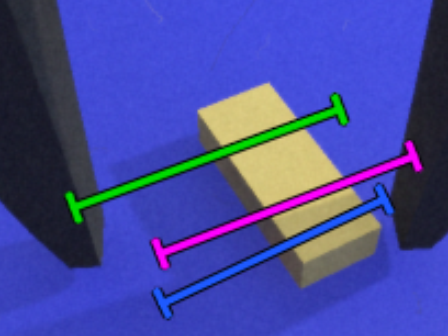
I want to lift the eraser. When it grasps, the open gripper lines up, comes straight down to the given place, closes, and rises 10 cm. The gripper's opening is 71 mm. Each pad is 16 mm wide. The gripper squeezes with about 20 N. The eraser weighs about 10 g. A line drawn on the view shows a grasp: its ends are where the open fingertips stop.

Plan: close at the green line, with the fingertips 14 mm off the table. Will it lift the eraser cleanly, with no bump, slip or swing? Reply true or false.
false
